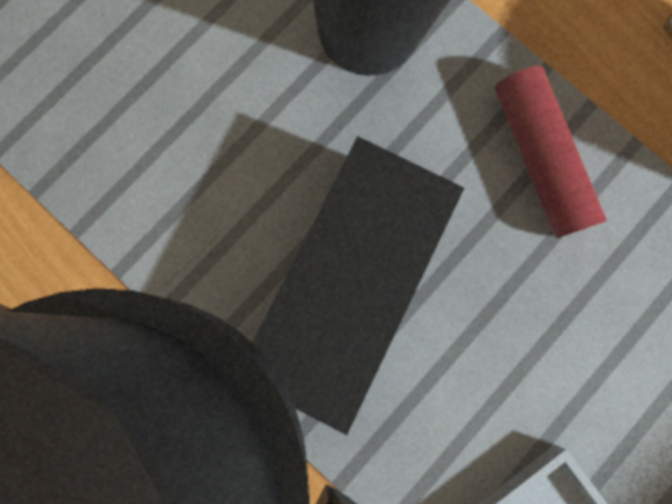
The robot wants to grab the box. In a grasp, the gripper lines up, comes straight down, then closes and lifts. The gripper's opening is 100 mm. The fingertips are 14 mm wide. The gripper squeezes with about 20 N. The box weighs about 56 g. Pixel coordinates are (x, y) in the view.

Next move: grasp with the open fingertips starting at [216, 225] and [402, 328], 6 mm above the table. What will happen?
It's held firmly, and lifts cleanly.
